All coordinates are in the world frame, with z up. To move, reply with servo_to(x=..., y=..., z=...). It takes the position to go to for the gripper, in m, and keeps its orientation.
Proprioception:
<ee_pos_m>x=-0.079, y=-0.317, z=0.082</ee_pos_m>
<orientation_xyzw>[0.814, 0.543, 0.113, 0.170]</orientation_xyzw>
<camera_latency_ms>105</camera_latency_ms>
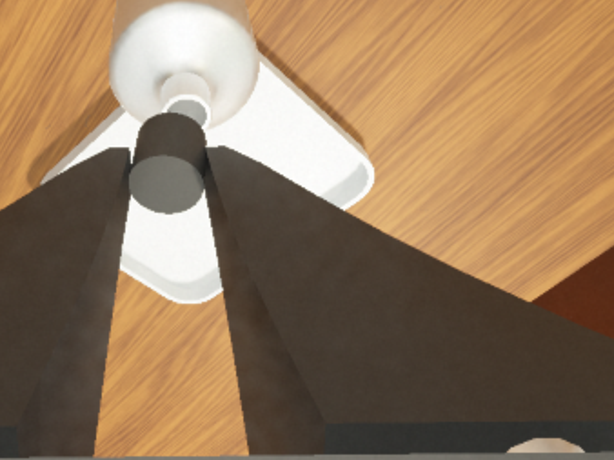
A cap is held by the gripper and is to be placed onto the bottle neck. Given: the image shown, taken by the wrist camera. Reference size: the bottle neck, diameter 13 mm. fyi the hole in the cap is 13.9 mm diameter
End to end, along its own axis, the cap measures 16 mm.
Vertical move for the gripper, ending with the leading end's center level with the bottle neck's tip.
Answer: servo_to(x=-0.079, y=-0.317, z=0.069)
